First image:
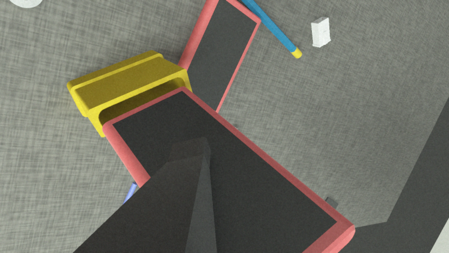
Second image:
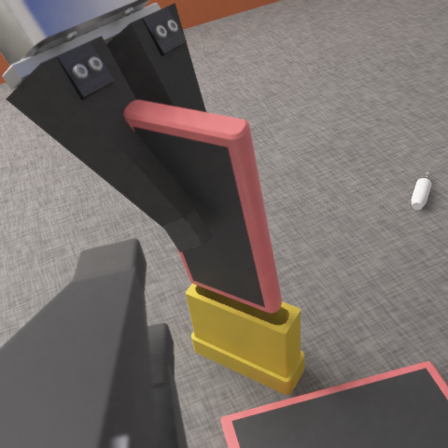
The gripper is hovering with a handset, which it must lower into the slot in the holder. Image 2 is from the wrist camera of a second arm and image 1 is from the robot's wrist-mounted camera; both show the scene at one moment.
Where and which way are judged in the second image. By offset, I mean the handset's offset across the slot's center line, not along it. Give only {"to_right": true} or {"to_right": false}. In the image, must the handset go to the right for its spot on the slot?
{"to_right": true}
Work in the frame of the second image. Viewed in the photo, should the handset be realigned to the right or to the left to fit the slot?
Right
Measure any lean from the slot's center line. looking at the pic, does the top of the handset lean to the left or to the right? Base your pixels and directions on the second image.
left
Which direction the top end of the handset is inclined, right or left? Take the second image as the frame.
It is inclined to the left.
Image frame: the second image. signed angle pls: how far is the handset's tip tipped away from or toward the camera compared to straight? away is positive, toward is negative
+8.6°
